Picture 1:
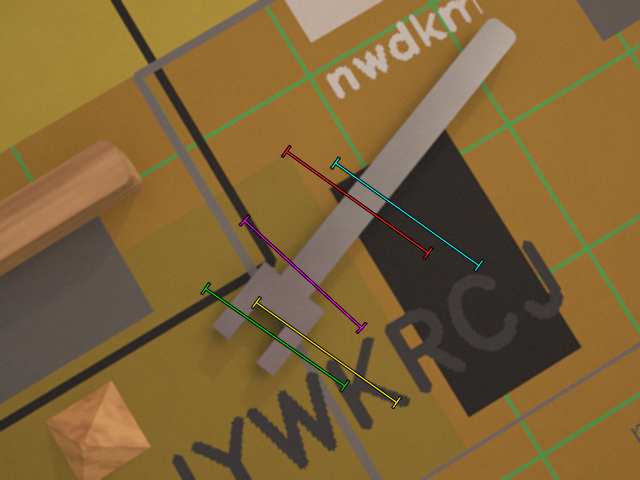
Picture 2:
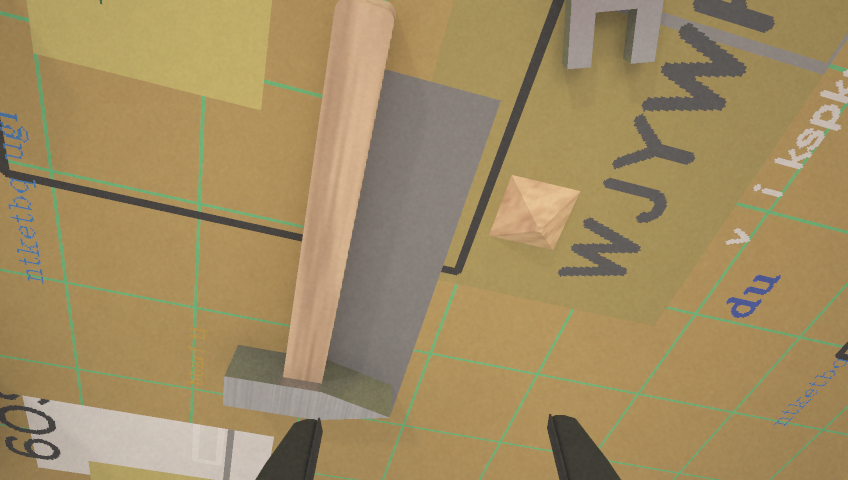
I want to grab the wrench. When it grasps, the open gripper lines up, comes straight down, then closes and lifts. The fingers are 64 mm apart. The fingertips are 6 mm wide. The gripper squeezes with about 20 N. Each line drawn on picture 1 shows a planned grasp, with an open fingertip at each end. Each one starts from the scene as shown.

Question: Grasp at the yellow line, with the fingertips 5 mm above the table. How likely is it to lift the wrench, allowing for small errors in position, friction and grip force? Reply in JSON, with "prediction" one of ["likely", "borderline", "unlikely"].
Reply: {"prediction": "unlikely"}

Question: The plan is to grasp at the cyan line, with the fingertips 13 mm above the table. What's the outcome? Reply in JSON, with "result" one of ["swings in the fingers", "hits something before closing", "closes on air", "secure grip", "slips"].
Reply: {"result": "closes on air"}

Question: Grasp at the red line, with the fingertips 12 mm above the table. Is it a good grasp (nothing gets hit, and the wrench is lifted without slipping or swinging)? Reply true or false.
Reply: false
